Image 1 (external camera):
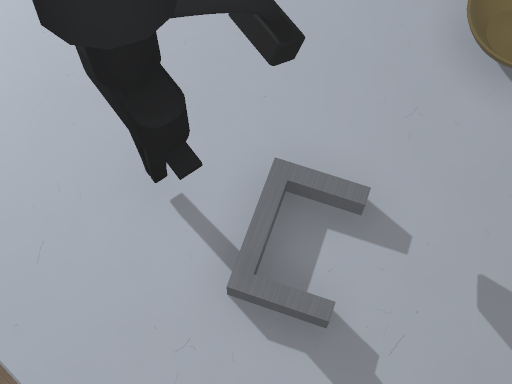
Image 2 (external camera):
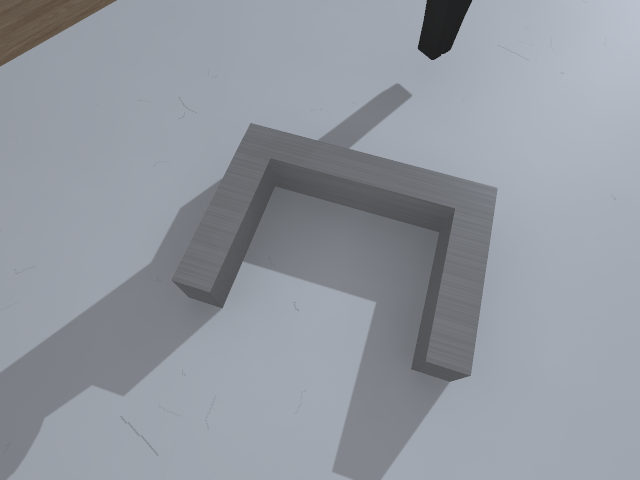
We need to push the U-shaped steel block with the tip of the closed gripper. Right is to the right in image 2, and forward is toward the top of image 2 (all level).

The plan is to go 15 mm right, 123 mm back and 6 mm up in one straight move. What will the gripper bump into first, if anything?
The U-shaped steel block
